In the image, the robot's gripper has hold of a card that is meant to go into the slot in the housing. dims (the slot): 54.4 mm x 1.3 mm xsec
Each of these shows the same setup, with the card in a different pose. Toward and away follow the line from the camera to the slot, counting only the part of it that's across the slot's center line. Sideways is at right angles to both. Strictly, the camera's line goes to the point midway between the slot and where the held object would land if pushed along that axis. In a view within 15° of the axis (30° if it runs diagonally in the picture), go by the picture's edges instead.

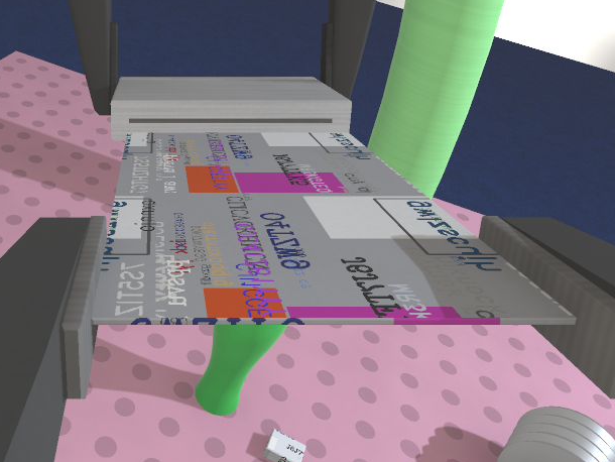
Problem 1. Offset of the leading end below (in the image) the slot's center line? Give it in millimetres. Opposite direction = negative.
0
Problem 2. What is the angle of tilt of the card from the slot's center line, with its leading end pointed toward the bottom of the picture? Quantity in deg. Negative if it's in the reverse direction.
0
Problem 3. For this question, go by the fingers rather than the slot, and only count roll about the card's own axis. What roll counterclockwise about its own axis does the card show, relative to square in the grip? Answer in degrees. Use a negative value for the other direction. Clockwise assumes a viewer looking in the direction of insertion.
0
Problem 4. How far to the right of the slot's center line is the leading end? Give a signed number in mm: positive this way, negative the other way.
0

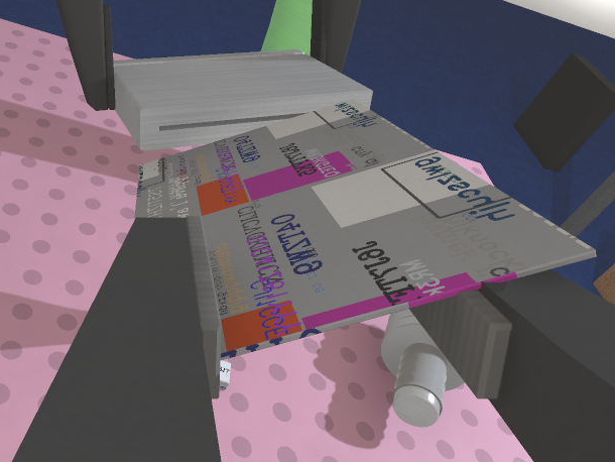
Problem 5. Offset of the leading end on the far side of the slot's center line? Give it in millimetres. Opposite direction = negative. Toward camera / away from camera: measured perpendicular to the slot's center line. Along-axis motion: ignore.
-5
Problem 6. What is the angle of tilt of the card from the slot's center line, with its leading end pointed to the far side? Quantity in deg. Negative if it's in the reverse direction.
19
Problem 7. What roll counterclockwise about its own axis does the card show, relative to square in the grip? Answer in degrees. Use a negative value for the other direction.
18
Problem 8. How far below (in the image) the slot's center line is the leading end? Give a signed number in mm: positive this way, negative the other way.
5

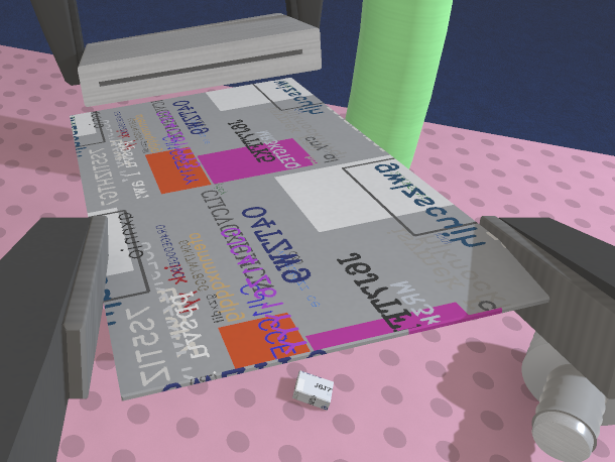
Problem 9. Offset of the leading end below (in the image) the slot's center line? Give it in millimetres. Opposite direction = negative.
4
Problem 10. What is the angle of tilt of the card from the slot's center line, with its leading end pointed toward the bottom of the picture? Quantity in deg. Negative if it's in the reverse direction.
-6
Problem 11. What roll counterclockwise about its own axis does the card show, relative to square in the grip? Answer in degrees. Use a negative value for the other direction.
6
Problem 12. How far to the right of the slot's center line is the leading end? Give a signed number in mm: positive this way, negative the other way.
-6

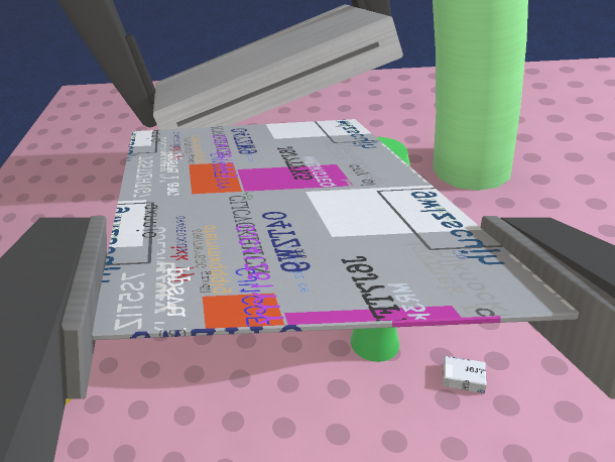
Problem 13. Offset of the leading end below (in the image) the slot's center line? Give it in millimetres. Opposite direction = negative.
8
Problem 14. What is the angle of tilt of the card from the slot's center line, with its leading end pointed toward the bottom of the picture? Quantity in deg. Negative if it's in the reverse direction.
0
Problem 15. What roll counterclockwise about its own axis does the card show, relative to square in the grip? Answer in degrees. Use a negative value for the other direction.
4
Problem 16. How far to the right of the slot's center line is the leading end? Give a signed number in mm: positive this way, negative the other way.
-9

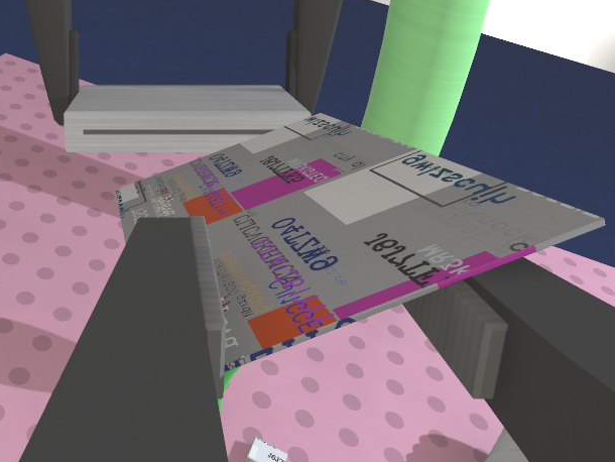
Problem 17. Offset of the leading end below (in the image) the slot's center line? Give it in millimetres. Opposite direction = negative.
2
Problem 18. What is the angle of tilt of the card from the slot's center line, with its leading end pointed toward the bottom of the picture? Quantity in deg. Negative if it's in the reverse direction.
4
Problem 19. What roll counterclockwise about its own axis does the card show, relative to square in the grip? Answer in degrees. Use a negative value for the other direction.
20
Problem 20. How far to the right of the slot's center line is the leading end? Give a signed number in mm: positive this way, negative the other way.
7

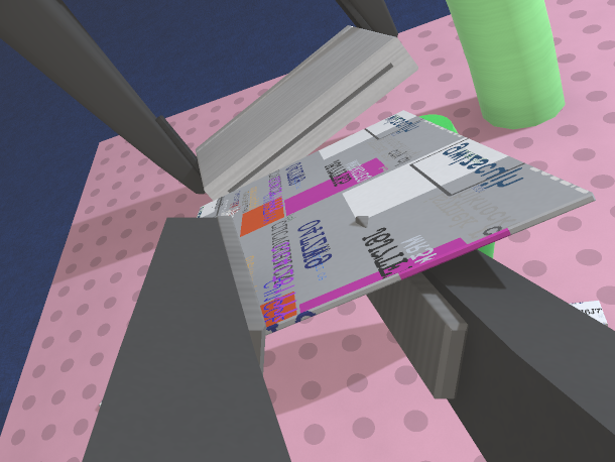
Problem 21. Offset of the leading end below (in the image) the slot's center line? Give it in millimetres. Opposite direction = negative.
4
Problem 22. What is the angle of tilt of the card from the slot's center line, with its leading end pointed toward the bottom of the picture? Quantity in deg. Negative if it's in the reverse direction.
6
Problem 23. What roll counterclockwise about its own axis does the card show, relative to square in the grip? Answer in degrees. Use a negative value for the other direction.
28
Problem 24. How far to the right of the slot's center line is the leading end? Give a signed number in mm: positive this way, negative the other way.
-6
